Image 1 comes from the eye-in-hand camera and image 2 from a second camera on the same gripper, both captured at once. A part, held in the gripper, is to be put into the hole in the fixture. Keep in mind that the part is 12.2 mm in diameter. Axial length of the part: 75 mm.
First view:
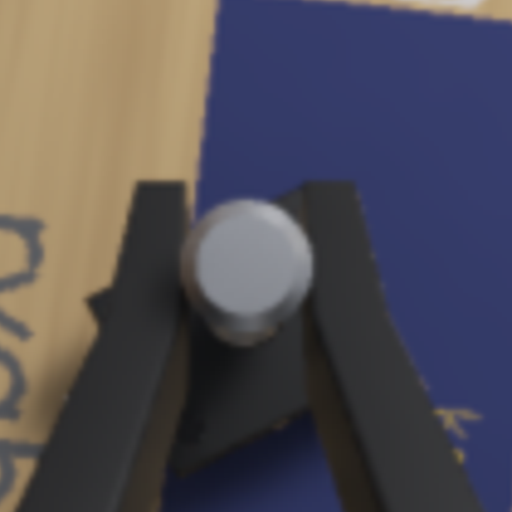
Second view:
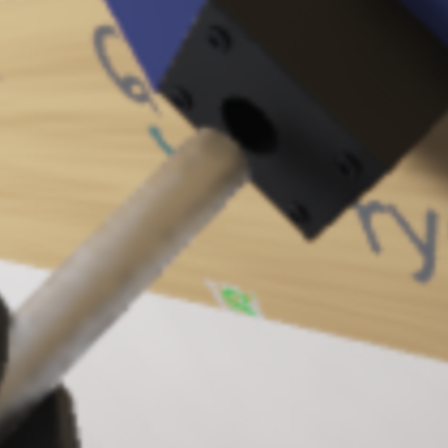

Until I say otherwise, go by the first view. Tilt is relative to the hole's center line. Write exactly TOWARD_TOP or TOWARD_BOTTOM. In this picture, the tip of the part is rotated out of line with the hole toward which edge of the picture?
TOWARD_TOP
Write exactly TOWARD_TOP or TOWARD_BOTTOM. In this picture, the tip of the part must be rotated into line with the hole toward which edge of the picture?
TOWARD_BOTTOM
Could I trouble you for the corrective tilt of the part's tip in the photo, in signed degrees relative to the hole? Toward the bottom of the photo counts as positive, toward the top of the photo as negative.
+5°
